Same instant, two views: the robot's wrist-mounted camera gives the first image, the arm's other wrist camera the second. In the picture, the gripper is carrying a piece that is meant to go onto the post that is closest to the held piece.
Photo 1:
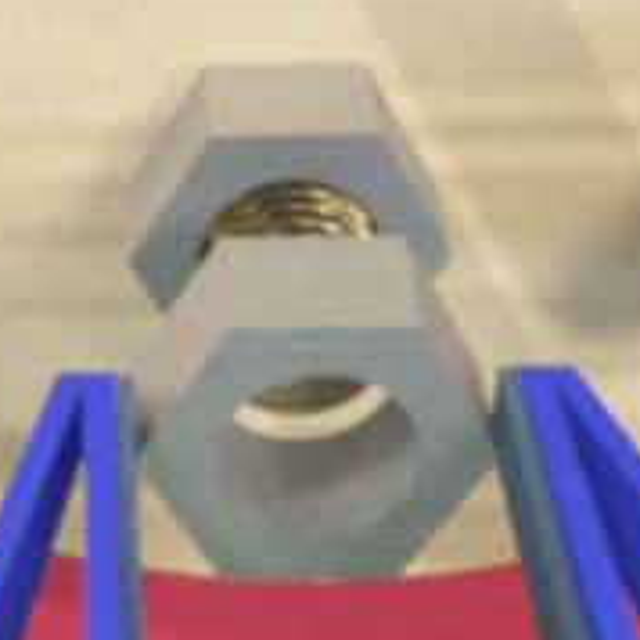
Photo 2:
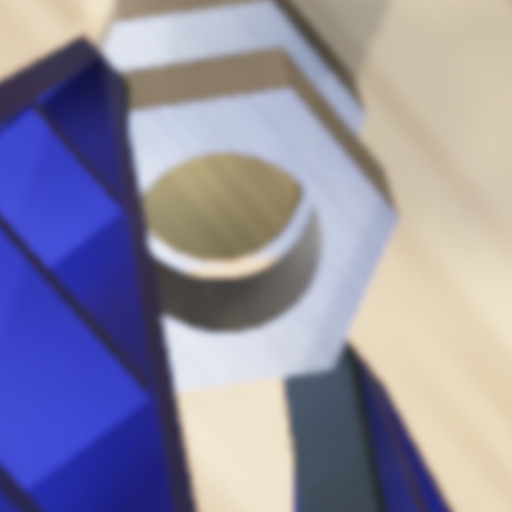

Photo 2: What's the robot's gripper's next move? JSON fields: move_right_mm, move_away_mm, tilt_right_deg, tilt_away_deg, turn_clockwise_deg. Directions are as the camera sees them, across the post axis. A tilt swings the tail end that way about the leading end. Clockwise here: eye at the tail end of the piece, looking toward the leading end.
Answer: {"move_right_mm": -0.1, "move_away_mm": 0.1, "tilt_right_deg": 0, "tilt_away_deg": 0, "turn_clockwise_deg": 0}
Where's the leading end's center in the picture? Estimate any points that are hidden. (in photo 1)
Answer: (303, 361)
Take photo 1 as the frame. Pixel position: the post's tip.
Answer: (301, 347)
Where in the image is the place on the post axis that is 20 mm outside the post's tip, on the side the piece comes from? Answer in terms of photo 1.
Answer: (336, 593)
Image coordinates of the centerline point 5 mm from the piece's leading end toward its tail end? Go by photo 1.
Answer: (311, 417)
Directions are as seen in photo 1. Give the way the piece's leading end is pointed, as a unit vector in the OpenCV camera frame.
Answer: [0.01, -0.63, 0.78]
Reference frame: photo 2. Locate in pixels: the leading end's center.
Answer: (220, 191)
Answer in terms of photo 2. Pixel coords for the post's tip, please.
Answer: (217, 186)
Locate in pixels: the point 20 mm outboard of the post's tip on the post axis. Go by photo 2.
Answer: (229, 320)
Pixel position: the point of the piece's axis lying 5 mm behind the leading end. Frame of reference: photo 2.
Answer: (222, 221)
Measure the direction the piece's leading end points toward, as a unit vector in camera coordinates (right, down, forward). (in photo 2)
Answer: [0.00, -0.28, 0.96]
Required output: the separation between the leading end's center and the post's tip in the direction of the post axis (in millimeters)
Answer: 1 mm
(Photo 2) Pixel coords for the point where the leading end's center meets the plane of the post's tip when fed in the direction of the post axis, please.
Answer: (219, 184)
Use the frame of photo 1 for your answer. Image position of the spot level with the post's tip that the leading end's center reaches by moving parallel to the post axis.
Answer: (301, 349)
